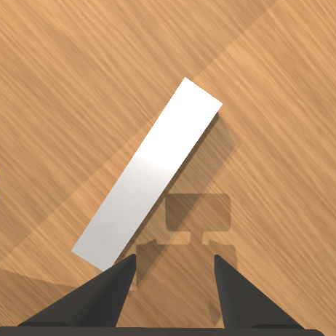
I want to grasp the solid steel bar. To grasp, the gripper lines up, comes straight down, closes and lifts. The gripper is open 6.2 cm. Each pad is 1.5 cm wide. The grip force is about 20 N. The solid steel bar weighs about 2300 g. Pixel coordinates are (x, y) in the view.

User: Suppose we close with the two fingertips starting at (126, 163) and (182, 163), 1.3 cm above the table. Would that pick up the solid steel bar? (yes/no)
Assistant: no
